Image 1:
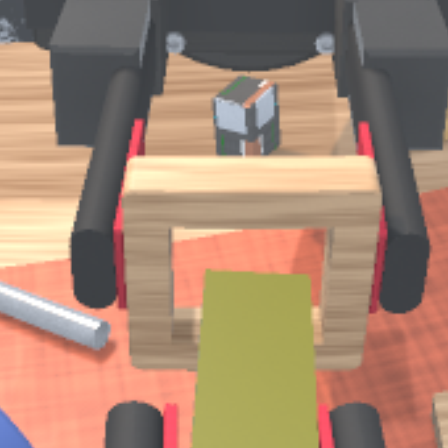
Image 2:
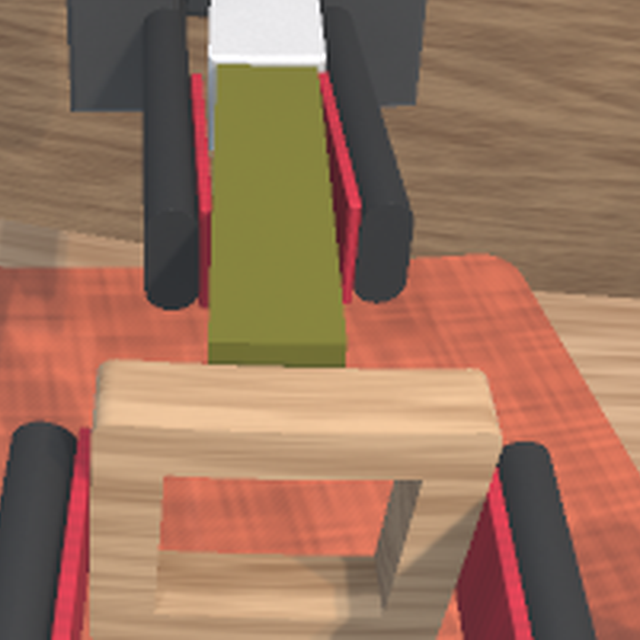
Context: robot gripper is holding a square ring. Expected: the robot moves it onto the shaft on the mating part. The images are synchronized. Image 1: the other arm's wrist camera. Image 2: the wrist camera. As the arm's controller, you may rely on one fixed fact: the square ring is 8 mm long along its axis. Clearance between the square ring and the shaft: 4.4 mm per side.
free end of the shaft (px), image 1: (253, 310)
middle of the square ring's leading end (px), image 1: (249, 289)
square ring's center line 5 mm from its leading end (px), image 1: (249, 266)
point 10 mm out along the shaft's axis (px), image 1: (253, 261)
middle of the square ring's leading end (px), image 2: (277, 488)
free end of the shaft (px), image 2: (275, 390)
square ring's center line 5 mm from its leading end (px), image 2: (279, 527)
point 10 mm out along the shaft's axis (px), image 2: (277, 464)
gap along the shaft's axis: 9.2 mm
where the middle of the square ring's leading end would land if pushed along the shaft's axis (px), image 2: (275, 420)
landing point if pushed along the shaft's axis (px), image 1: (248, 334)
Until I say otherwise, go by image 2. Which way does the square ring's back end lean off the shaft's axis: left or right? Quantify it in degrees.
right, 1°
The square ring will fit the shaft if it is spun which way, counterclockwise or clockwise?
counterclockwise
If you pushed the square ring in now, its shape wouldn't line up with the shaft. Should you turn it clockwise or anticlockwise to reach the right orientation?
Turn it anticlockwise.
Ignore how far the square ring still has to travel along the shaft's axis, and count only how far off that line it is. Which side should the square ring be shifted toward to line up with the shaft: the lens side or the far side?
the lens side
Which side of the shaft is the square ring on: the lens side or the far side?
the far side
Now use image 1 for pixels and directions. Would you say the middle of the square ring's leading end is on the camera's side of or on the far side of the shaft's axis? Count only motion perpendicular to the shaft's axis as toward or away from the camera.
far side
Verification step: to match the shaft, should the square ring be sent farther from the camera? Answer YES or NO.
NO
